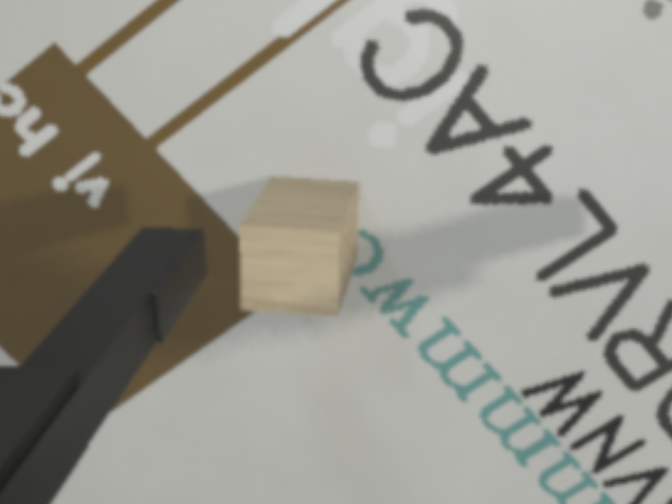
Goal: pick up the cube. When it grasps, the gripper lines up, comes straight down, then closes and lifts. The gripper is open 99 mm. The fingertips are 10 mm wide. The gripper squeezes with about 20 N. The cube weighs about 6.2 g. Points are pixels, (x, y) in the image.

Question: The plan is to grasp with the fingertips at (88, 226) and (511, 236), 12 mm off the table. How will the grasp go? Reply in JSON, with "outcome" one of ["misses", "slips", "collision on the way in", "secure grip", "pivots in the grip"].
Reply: {"outcome": "secure grip"}
